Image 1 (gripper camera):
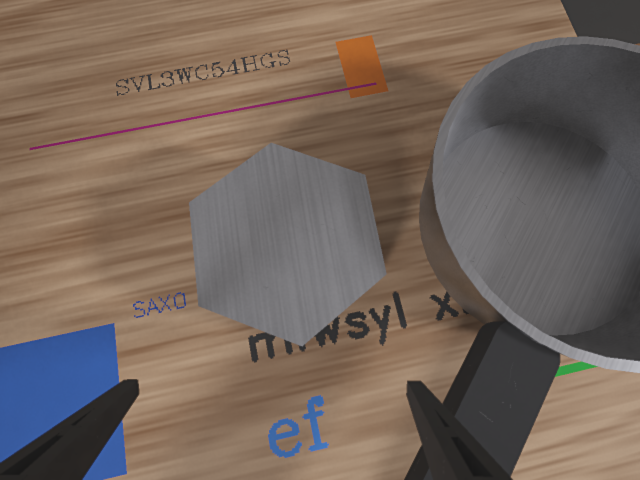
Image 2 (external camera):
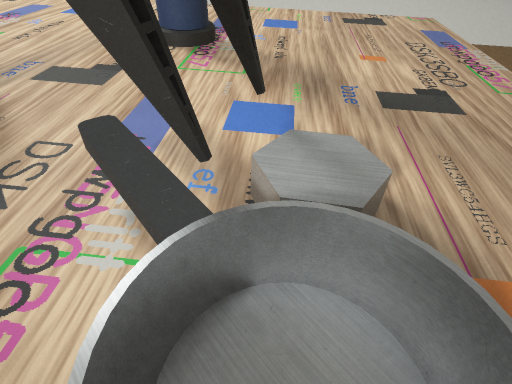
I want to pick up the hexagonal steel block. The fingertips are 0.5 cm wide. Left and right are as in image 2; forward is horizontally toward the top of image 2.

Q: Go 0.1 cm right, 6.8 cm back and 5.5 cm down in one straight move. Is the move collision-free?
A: No
